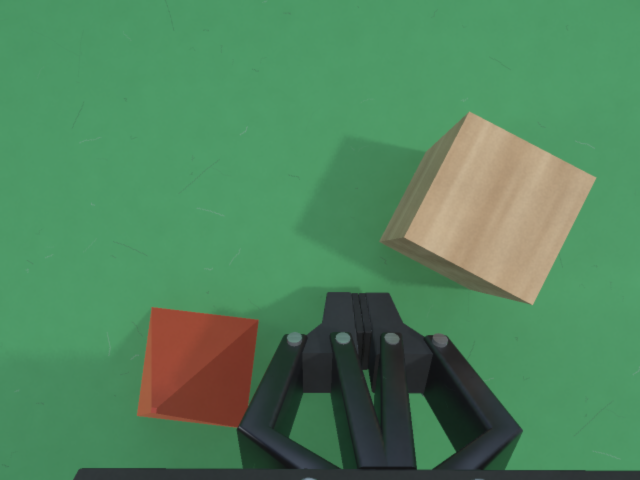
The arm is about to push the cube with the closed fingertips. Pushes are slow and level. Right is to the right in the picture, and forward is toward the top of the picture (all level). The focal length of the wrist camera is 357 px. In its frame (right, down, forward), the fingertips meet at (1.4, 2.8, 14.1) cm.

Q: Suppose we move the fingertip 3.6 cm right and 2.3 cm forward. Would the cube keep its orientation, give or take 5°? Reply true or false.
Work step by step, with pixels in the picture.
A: The push goes from (356, 311) to (446, 252).
In the picture, it goes mostly right.
The center of mass is at (469, 214). Projected to the push's height, it's at (455, 218).
The push's line passes below the center of mass.
Pushing right, below the center of mass, turns it counterclockwise.
Answer: false
